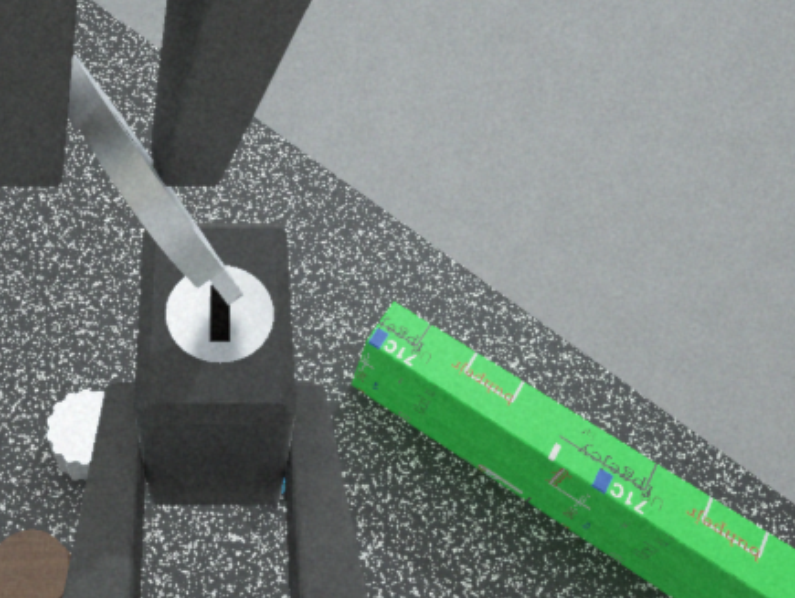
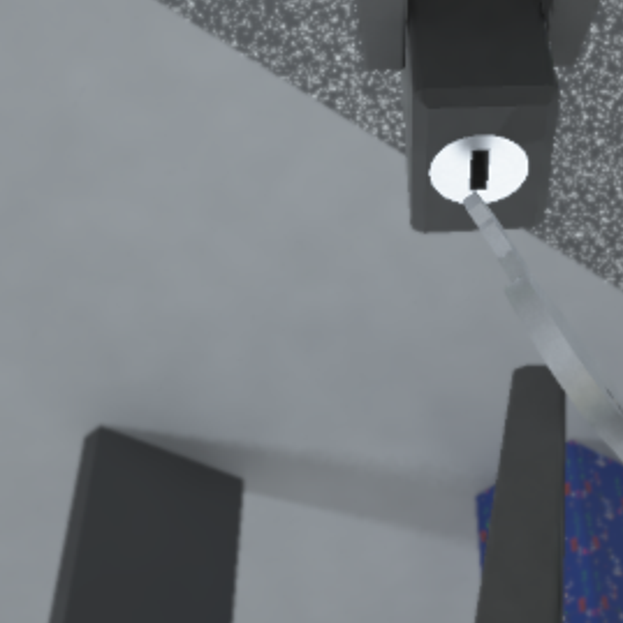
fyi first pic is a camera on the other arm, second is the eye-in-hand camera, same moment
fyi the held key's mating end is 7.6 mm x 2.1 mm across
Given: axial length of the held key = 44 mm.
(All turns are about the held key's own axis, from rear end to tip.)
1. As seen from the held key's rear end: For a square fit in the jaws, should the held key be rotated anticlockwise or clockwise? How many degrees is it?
clockwise, 25.1°
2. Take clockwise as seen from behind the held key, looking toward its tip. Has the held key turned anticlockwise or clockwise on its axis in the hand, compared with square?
anticlockwise
